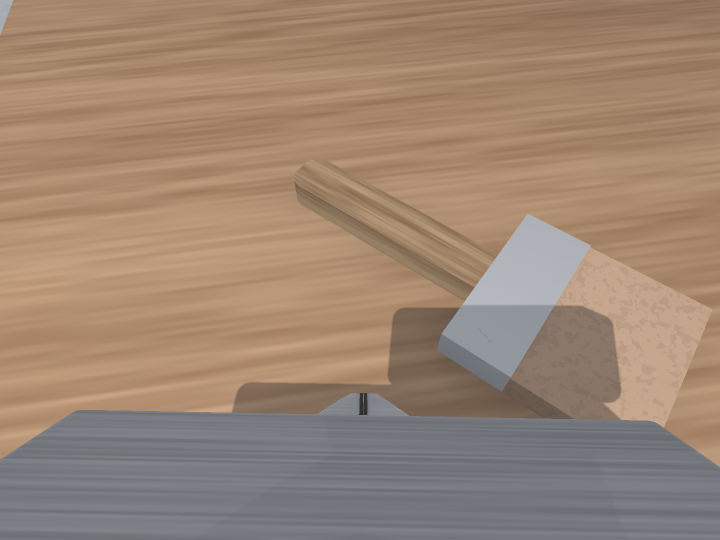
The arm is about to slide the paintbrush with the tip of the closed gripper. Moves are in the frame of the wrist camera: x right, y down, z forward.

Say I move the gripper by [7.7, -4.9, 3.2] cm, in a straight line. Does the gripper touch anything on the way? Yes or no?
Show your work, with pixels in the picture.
Path of the gripper's tip: [363, 399] to [563, 251]
Height above the table: 0.8 cm to 0.8 cm
After 3.1 cm, a finger hits the paintbrush at [448, 341].
Answer: Yes
